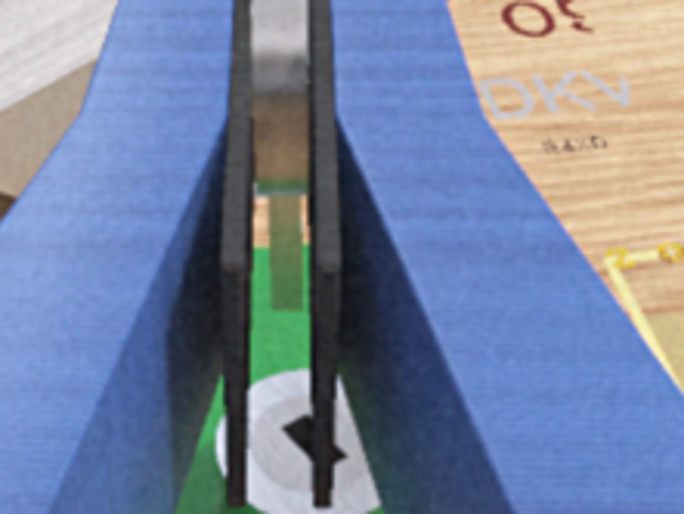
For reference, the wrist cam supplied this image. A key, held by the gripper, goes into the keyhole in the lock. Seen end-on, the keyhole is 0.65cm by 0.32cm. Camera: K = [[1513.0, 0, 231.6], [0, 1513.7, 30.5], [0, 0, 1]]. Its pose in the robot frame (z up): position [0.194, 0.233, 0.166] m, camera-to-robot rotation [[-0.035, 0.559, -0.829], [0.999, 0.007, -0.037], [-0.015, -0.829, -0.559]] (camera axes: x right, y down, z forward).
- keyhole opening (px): (313, 442)
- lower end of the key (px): (288, 302)
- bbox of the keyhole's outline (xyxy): [279, 413, 348, 473]
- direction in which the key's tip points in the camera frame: [0.04, 0.72, 0.69]
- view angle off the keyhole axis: 41°
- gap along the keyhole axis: 17.7 mm
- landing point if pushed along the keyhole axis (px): (287, 438)
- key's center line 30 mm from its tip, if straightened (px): (290, 19)

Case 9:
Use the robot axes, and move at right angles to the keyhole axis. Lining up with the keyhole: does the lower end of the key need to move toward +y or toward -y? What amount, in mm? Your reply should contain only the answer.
+y, 2.5 mm

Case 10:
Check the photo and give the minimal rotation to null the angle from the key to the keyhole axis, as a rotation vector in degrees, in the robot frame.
[-1, -10, 0]

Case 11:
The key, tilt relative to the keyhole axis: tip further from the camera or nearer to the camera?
further

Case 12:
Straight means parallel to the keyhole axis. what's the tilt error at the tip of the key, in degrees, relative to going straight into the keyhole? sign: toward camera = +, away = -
-10°

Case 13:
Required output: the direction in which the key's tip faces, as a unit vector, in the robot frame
[-0.17, 0.02, -0.99]

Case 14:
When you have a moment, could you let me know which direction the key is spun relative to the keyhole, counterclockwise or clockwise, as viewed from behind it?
Clockwise

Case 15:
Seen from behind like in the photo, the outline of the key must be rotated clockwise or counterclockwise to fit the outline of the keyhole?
counterclockwise

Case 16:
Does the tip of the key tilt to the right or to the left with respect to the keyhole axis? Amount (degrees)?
right, 1°
